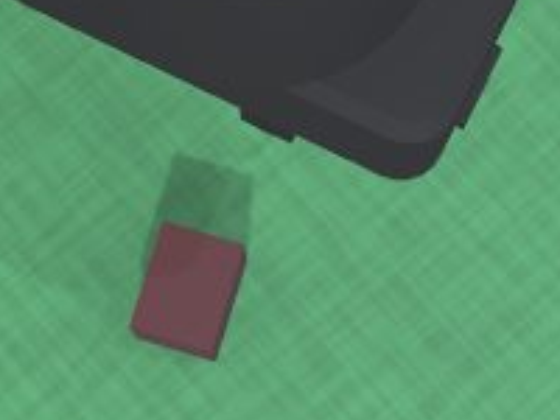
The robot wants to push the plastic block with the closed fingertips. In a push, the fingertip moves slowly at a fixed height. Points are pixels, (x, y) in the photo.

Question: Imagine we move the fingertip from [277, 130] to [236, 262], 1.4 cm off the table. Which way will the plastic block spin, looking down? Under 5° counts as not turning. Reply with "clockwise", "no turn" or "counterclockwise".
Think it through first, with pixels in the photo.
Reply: In the photo, it goes mostly down.
The center of mass is at [189, 292].
The push's line passes right of the center of mass.
Pushing down, right of the center of mass, turns it clockwise.
Answer: clockwise
